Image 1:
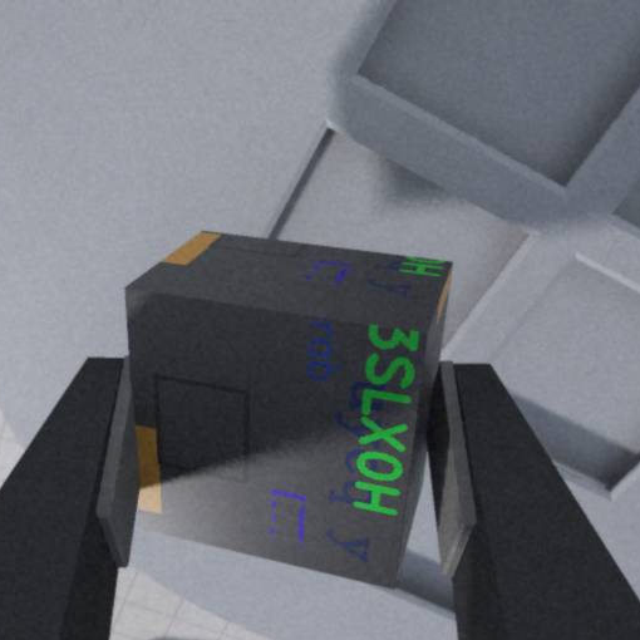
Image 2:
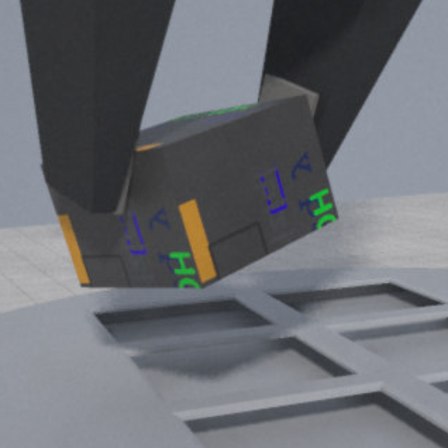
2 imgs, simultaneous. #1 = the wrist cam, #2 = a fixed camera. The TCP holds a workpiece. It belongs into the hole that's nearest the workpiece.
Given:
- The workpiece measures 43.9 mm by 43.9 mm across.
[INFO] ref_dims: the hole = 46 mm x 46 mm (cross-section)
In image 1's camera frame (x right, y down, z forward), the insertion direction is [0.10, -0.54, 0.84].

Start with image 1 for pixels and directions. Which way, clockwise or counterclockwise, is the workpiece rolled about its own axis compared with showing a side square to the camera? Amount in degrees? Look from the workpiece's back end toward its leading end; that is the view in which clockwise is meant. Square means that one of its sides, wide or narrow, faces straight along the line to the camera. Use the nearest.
25° counterclockwise
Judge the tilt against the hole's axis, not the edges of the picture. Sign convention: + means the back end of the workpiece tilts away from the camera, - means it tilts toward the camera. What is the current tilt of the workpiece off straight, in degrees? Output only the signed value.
-7
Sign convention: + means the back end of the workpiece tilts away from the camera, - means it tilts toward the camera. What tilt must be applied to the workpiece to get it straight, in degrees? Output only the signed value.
+7
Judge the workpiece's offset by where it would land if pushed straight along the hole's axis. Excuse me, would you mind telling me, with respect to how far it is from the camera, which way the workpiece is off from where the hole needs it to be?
Too far from the camera
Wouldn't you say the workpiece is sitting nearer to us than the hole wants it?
No
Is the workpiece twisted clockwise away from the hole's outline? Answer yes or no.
No
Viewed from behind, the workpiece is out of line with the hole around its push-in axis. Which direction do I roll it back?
Clockwise
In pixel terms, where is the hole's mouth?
(371, 276)
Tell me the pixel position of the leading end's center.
(315, 360)
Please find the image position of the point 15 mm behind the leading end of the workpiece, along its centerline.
(292, 398)
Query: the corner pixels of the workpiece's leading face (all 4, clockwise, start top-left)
(202, 230), (453, 261), (422, 484), (205, 440)
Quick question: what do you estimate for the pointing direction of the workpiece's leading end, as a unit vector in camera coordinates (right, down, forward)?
[0.31, -0.42, 0.85]
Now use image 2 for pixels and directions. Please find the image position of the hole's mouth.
(238, 360)
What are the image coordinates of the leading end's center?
(210, 253)
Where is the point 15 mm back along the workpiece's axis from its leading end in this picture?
(192, 191)
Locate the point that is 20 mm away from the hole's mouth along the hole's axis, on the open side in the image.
(235, 281)
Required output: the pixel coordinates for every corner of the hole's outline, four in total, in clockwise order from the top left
(126, 351), (293, 330), (360, 371), (167, 399)
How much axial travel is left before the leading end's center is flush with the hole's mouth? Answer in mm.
29 mm
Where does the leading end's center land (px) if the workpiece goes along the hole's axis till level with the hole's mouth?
(216, 372)
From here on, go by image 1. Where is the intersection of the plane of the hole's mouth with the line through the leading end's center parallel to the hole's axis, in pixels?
(322, 287)
